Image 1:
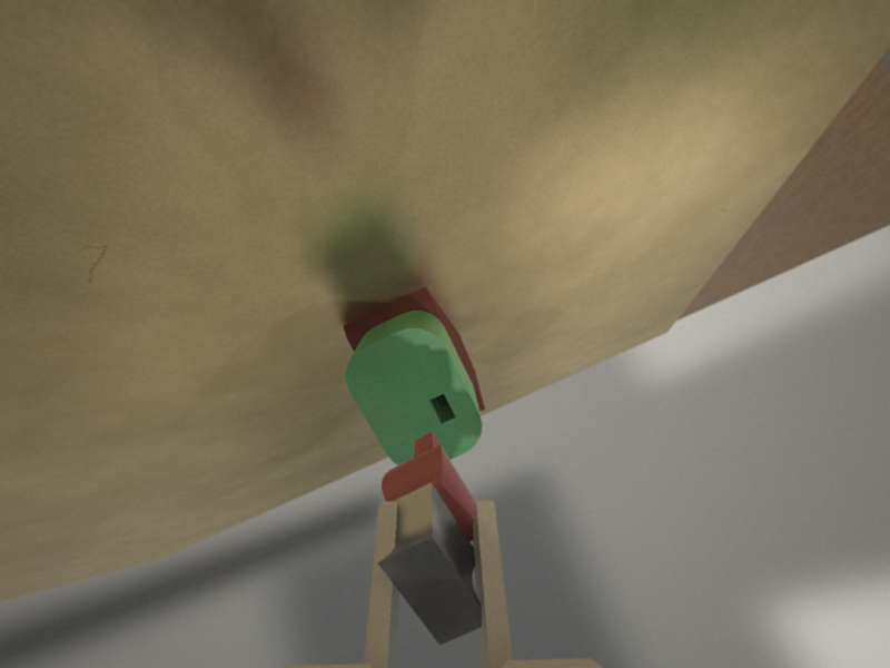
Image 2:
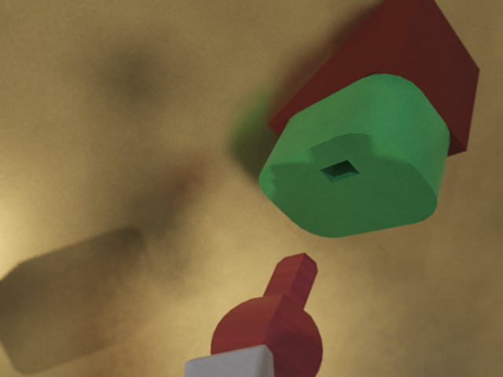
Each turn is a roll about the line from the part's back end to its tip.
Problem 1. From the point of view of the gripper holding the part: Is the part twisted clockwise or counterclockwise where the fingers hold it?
Counterclockwise
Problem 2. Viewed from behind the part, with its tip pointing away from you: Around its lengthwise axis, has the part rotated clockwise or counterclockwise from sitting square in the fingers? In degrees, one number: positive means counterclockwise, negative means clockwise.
28
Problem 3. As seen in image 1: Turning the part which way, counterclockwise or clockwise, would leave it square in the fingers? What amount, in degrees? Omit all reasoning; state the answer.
Clockwise, 28°
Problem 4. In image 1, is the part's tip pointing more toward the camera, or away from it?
Away
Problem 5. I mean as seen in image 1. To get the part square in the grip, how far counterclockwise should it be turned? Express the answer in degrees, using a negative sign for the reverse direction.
-28
